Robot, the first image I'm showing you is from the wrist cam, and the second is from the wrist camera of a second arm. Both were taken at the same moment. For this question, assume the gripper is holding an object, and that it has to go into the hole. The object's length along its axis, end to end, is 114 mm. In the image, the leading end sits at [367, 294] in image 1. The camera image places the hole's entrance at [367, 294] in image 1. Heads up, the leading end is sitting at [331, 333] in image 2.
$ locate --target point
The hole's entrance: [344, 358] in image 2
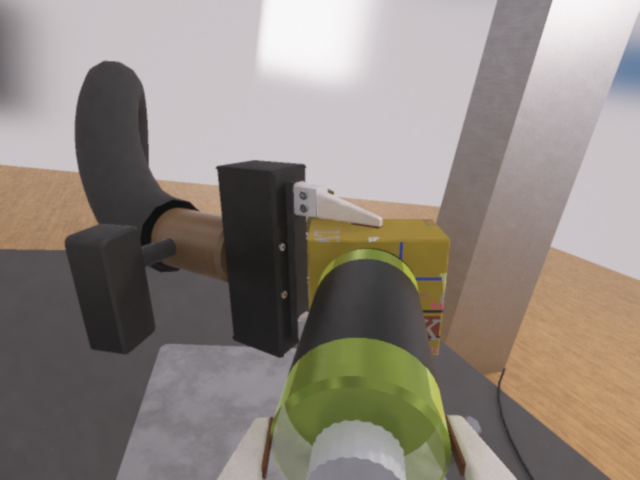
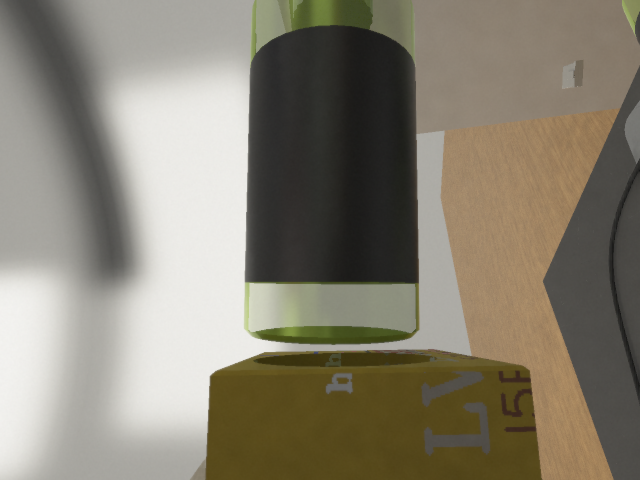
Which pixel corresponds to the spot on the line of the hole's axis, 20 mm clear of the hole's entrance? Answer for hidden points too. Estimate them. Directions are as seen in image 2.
[343, 292]

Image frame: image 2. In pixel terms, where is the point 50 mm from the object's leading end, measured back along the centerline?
[332, 173]

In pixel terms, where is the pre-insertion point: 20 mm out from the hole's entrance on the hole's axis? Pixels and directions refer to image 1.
[370, 312]

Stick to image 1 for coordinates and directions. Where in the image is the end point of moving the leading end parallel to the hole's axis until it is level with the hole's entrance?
[366, 288]

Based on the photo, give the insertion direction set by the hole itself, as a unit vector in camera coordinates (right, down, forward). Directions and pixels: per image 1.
[0.02, -0.34, 0.94]

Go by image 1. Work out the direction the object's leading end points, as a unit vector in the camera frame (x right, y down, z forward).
[0.12, -0.36, 0.93]

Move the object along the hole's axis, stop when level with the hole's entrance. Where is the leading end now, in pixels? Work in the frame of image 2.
[331, 358]

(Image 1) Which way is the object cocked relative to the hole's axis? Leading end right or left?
right

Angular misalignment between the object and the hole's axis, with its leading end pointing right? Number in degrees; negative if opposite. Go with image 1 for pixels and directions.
6

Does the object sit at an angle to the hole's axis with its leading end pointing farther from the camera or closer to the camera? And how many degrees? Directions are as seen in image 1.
0°

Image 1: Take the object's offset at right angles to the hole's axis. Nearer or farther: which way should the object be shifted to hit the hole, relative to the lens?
Farther

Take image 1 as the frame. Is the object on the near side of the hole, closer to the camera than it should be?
Yes

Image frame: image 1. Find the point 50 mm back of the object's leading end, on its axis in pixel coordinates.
[364, 349]

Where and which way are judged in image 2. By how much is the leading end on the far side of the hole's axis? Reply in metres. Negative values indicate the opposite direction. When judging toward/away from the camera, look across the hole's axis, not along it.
-0.001
